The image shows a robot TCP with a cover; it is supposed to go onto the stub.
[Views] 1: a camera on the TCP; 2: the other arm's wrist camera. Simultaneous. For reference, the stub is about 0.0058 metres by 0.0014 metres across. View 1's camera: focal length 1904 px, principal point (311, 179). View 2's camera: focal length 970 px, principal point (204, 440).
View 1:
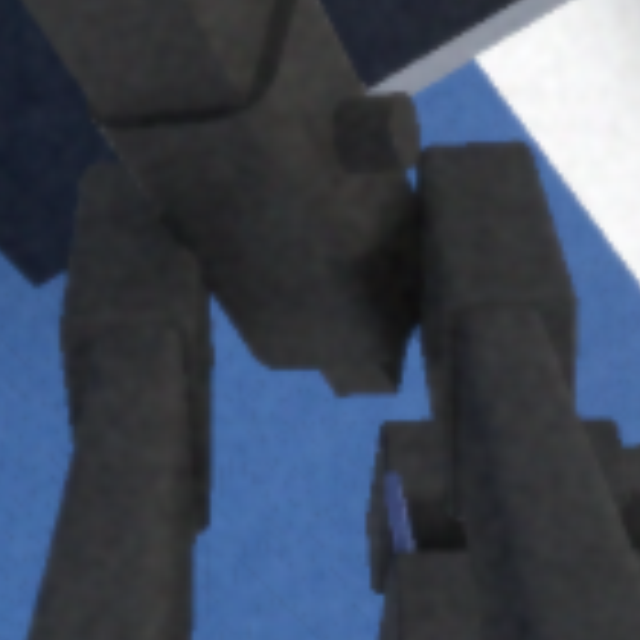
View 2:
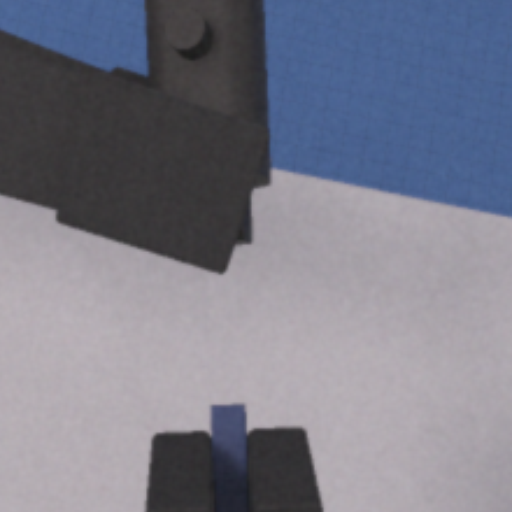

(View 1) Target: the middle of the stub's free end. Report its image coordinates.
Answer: (393, 497)
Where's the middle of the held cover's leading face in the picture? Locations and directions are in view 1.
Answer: (377, 346)
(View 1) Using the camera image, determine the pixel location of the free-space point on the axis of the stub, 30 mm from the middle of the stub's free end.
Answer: (352, 311)
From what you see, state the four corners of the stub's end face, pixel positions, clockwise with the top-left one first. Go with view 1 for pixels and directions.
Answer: (384, 473), (398, 471), (403, 521), (389, 523)
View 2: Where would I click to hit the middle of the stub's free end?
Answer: (227, 405)
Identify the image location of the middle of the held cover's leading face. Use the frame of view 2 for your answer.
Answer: (215, 244)
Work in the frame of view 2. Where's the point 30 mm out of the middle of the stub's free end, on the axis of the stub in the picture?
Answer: (220, 215)
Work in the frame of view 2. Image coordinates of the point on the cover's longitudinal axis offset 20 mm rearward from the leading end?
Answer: (210, 111)
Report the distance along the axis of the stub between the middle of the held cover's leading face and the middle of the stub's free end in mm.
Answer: 25.8 mm
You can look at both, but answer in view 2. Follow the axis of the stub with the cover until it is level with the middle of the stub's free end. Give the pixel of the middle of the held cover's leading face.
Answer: (222, 408)
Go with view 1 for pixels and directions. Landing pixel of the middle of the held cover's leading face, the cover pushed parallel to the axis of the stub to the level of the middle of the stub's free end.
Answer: (410, 503)
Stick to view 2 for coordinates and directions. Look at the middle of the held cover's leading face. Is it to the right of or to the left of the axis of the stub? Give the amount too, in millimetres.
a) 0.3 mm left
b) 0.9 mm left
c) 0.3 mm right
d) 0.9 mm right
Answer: b
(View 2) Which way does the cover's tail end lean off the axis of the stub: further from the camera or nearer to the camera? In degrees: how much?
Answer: 12° further
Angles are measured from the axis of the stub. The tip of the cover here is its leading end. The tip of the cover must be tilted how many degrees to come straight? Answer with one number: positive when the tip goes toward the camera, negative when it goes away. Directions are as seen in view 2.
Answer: -12°
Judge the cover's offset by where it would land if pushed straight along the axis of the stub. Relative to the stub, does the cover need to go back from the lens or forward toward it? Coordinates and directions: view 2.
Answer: Back from the lens, 1.6 mm.
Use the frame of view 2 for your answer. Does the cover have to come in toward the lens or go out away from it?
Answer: out
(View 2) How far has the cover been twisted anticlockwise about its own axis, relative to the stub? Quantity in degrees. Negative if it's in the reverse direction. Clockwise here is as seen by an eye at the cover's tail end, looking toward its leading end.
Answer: -15
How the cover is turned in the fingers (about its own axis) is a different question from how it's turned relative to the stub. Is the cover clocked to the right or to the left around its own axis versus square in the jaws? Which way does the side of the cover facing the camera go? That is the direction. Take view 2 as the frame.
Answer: Left
